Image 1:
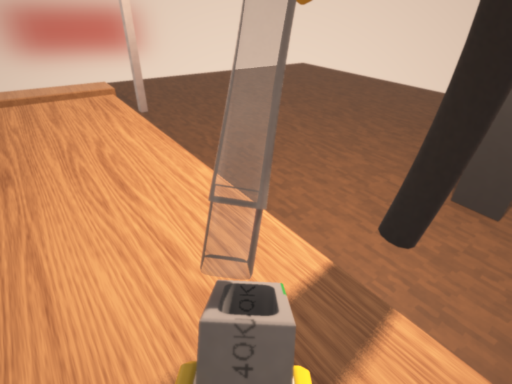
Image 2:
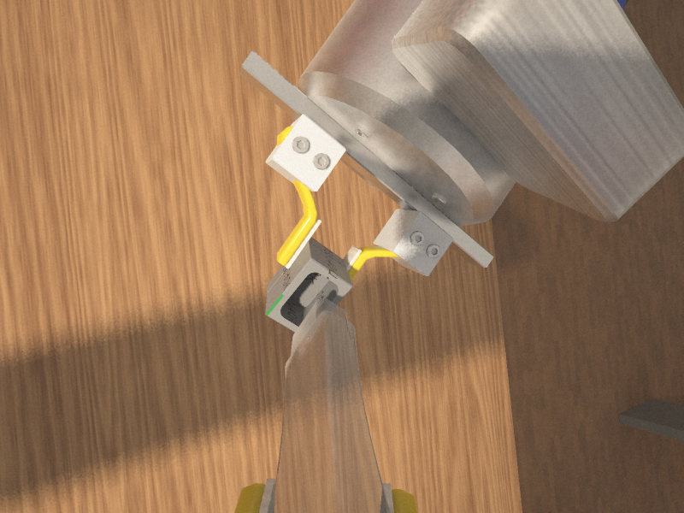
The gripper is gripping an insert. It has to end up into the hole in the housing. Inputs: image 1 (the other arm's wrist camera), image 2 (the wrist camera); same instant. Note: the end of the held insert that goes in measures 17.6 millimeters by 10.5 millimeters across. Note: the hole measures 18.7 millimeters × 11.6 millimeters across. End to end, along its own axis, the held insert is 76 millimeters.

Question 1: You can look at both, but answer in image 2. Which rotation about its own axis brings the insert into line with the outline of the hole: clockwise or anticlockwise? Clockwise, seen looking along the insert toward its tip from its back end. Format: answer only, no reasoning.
Clockwise
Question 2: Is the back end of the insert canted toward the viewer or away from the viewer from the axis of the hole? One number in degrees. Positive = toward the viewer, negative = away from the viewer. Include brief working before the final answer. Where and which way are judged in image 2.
If it were straight, the insert would be seen about 31° from end-on
It's seen about 26° from end-on
Its back end leans 31 - 26 = 5° toward the viewer, so its tip points away from the viewer
=> 5
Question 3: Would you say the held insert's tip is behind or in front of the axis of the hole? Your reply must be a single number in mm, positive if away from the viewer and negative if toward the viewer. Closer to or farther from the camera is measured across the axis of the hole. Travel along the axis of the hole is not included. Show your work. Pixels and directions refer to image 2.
Image 2: tip at (319, 325), hole at (309, 301)
Image 1: tip at (225, 265), hole at (249, 297)
Let g be the gap along the axis, d the offset away from image 2's camera, and s the offset to the right in image 2
s ≈ 2.0 mm
In image 2 it looks 7.7 mm out along the axis: 0.46 g + 0.89 d - 0.02 s = 7.7
In image 1 it looks 6.3 mm out along the axis: 0.94 g + 0.23 d - 0.23 s = 6.3
Solving: g = 5.8 mm, d = 5.7 mm
=> 5.7
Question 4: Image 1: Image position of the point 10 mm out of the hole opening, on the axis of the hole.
(251, 250)
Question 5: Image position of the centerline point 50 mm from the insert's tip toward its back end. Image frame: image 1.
(262, 35)
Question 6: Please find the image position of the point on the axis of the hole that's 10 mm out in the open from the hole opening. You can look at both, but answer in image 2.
(311, 316)
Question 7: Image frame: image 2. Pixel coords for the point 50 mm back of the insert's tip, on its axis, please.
(322, 442)
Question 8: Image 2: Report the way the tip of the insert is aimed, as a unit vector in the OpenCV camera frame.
[-0.07, -0.30, 0.95]
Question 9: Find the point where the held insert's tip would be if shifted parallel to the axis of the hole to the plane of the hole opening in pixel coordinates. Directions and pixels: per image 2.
(318, 315)
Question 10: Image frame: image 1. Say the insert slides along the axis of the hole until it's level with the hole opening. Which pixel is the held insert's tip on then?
(224, 292)
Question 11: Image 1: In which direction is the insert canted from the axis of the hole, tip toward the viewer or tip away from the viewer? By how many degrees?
Away, 1°
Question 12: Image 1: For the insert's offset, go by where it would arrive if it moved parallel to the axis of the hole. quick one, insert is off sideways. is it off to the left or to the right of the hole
to the left
